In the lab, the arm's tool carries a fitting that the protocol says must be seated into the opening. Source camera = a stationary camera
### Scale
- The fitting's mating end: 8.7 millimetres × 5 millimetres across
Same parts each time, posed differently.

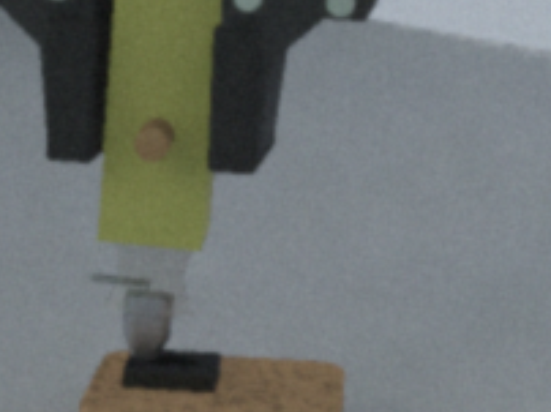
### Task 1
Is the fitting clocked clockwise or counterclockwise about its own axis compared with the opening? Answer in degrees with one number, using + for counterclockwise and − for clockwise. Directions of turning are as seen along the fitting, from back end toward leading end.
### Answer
1

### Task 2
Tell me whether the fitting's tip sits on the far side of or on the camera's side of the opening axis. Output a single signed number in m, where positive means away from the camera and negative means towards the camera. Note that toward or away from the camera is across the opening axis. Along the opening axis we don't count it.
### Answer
0.001
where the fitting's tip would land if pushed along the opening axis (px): (144, 358)

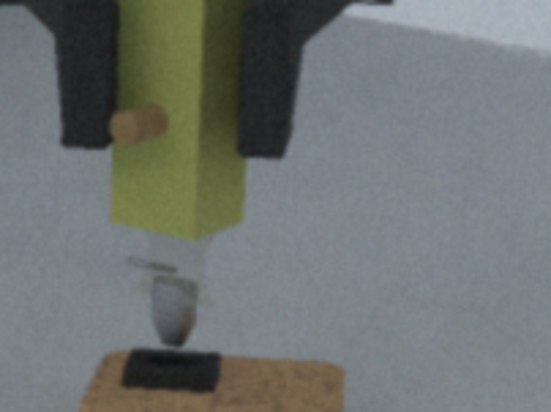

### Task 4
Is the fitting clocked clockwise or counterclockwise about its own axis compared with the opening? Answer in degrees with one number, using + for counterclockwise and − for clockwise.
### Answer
-28

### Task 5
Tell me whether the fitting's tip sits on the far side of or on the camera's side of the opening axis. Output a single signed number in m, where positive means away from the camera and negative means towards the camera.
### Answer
0.004
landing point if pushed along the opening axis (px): (172, 353)

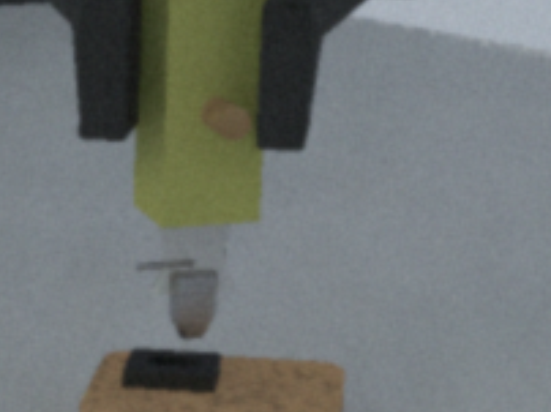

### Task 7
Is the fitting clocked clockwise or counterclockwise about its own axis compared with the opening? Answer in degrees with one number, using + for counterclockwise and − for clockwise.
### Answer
26

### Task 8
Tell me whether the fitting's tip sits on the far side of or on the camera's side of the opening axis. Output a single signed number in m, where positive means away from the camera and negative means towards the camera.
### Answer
0.001
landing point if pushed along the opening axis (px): (190, 359)

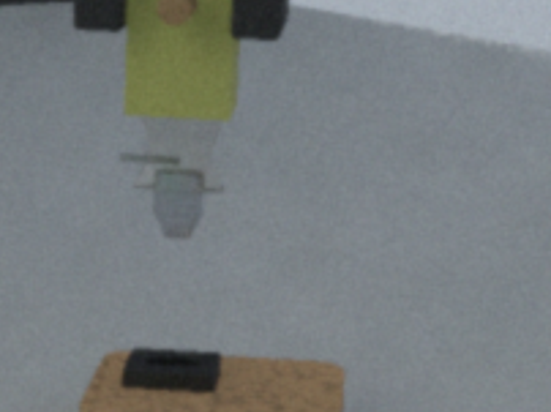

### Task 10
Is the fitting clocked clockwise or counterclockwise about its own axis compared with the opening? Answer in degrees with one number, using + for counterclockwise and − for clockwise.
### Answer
0

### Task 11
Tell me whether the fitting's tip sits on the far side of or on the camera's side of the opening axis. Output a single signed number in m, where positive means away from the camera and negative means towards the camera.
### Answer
0.000
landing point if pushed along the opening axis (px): (172, 360)

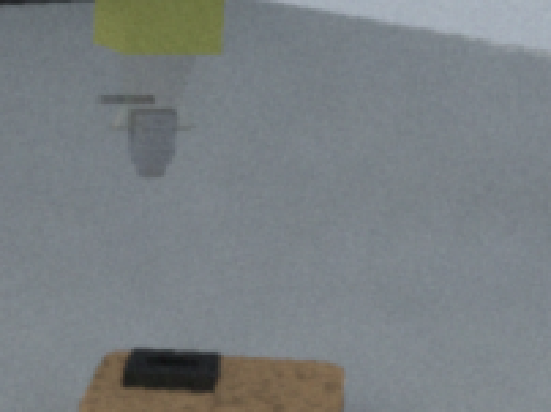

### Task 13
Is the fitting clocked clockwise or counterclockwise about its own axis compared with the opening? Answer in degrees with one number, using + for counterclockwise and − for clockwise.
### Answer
29

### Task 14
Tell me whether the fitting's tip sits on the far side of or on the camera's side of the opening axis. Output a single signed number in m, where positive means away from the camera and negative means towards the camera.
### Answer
0.005
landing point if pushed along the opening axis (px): (144, 351)

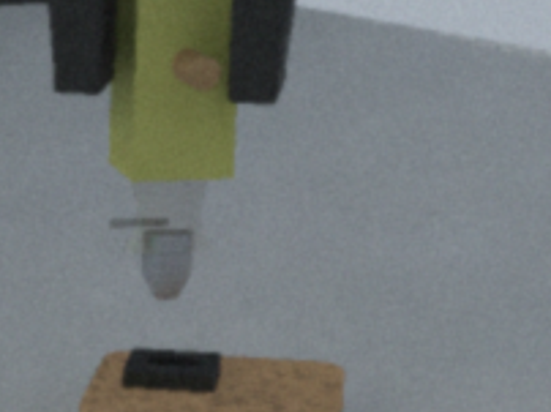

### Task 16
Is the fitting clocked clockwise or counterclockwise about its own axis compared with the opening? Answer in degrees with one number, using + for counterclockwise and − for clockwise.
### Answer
23

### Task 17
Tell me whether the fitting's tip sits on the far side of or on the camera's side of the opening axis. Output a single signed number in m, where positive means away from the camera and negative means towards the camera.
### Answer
-0.003
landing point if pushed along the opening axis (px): (163, 365)

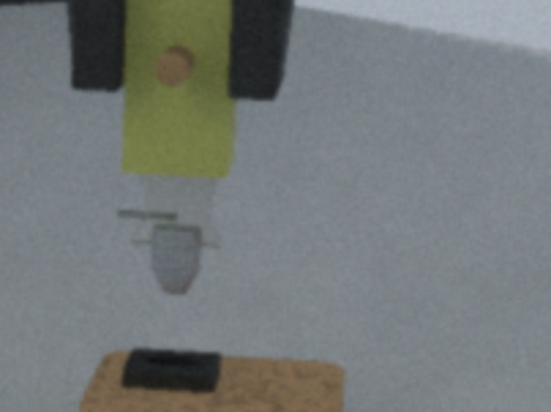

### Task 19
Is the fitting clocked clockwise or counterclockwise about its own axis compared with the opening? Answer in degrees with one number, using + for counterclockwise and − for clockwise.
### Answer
0

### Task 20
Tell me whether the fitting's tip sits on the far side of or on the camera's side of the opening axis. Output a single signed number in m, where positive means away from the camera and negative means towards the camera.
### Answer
0.000
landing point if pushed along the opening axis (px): (172, 359)
